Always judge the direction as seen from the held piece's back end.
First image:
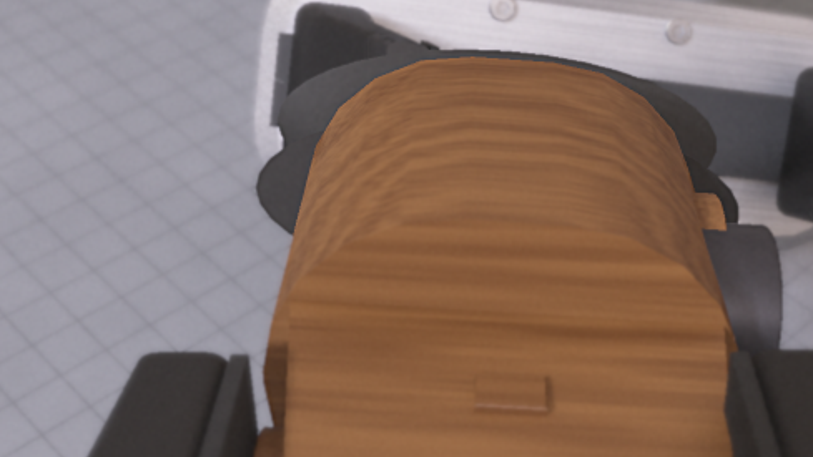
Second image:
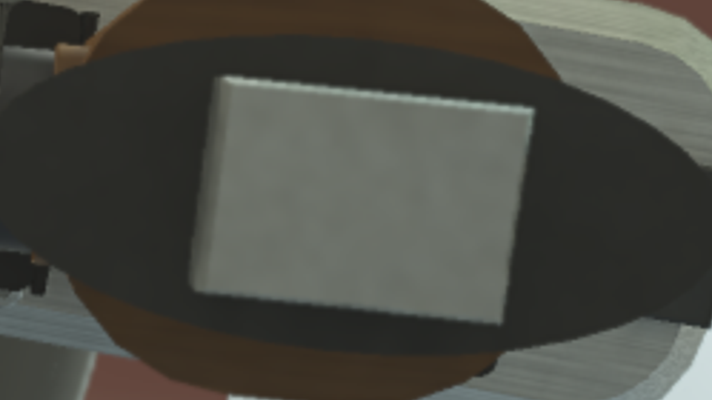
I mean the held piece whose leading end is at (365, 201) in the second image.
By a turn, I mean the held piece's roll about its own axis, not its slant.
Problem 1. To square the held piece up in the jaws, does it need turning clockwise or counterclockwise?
counterclockwise
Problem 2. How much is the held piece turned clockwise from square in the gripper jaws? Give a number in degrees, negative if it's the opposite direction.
4
